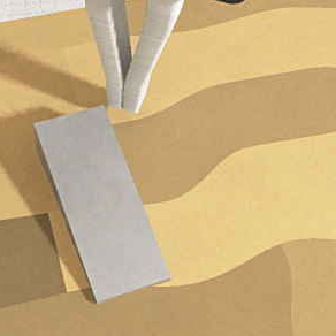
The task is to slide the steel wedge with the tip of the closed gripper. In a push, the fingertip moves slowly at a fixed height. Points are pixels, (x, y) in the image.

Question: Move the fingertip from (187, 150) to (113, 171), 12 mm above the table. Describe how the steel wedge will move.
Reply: It slides along with almost no turn.
